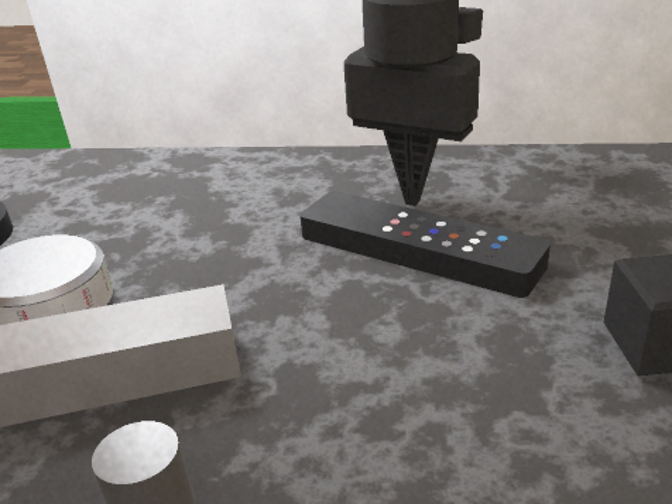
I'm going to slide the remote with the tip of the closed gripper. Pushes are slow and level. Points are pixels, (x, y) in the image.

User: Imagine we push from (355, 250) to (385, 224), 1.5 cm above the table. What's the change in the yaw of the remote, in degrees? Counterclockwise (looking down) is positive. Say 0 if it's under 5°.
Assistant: -17
